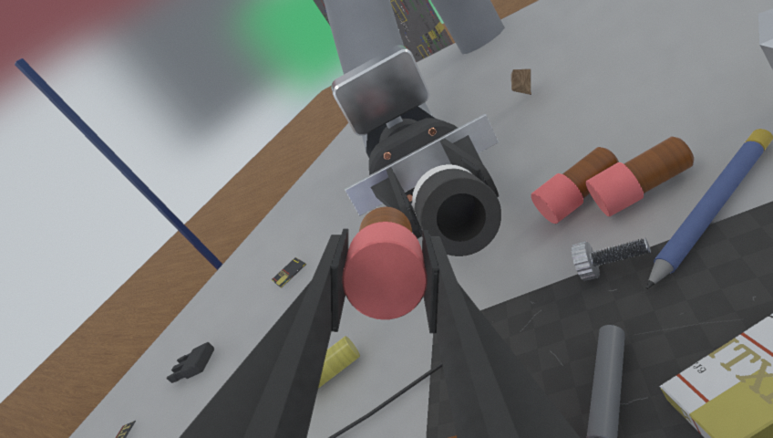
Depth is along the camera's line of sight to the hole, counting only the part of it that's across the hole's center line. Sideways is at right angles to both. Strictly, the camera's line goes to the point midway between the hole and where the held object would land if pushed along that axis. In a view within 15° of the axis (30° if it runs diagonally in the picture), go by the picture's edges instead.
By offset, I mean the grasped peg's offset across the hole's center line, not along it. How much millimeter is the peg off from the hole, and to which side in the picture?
29 mm to the left

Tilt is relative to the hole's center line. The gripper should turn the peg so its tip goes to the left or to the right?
So the tip goes to the left.

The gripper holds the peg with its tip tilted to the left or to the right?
The tip is tilted to the right.
